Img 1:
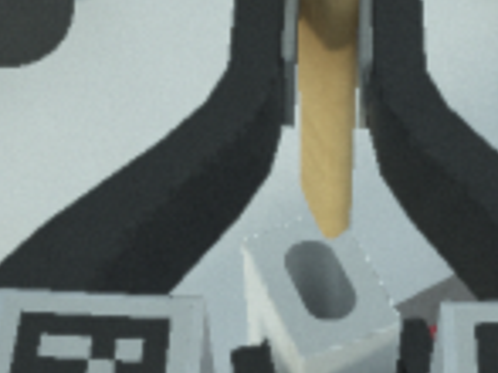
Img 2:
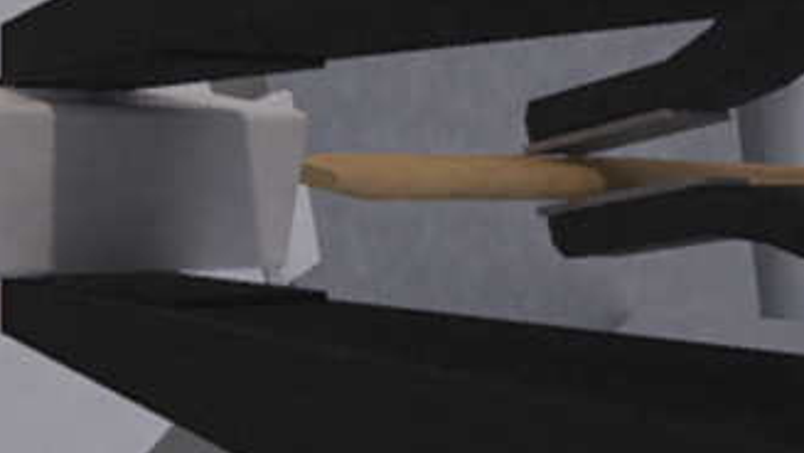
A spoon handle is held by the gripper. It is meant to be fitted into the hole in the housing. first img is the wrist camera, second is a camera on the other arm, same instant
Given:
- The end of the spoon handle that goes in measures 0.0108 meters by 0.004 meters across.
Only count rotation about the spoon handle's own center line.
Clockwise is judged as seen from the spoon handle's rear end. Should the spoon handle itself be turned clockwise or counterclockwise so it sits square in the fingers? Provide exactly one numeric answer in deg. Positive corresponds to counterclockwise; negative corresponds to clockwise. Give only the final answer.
-24
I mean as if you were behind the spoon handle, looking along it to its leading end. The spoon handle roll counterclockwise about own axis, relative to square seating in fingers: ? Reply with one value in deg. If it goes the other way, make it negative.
+24
